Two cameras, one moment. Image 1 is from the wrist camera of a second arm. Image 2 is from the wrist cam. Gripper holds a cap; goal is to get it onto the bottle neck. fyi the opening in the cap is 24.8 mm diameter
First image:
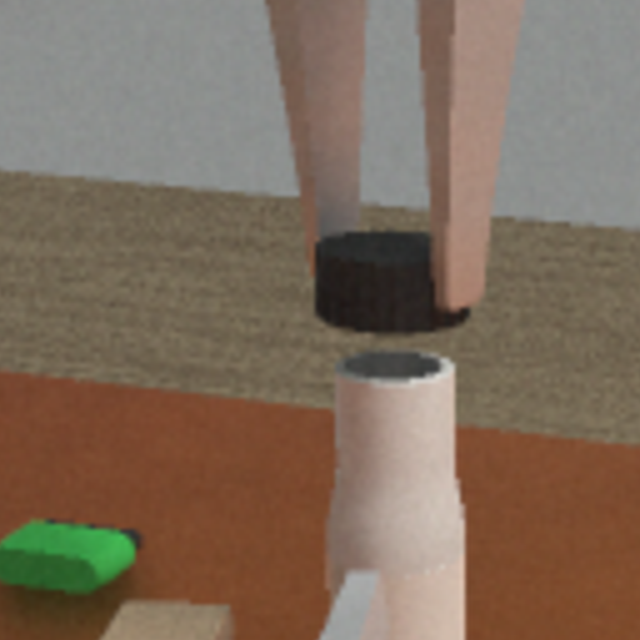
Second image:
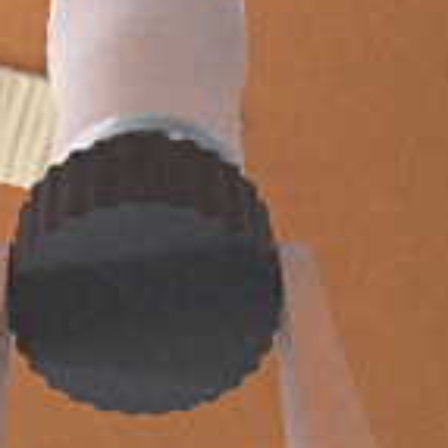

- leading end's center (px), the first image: (393, 314)
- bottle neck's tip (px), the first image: (394, 365)
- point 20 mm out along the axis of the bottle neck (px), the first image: (393, 263)
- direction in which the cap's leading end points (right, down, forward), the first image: [-0.05, 0.93, 0.36]
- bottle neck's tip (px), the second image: (148, 196)
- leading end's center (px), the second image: (143, 242)
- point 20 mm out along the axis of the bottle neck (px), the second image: (148, 299)
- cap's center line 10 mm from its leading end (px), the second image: (144, 296)
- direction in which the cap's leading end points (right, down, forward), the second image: [0.00, -0.55, 0.83]
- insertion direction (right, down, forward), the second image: [0.00, -0.55, 0.84]
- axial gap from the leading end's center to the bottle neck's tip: 10 mm
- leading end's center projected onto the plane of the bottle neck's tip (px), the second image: (143, 191)
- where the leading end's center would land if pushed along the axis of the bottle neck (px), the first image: (394, 366)
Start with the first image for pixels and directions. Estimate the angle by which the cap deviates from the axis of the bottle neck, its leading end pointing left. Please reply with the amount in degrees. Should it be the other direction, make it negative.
0.0
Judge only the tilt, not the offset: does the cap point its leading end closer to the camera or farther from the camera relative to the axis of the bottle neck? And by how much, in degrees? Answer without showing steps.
closer, 0.1°
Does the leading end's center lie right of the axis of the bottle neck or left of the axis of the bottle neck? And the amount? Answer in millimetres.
0 mm
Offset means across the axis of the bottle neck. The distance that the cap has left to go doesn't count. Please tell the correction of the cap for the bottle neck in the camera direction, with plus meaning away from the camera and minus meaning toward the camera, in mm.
+1 mm
